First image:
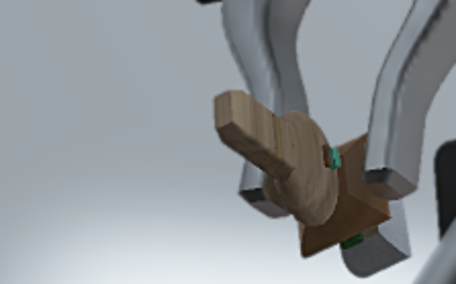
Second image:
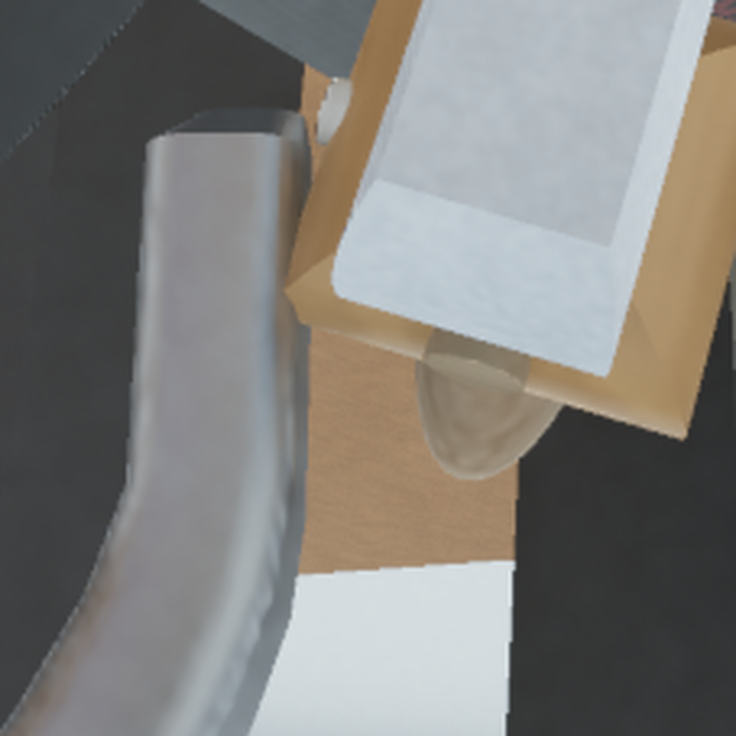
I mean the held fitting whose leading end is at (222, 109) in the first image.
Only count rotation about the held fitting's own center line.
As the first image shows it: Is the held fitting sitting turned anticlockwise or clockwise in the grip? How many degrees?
Anticlockwise, 17°
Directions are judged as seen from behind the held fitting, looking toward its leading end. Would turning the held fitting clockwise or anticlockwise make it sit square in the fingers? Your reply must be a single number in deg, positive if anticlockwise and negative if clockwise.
17
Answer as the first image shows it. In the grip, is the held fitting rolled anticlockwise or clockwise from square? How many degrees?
Anticlockwise, 17°
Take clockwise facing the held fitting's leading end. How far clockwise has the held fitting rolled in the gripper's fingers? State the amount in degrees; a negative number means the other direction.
-17
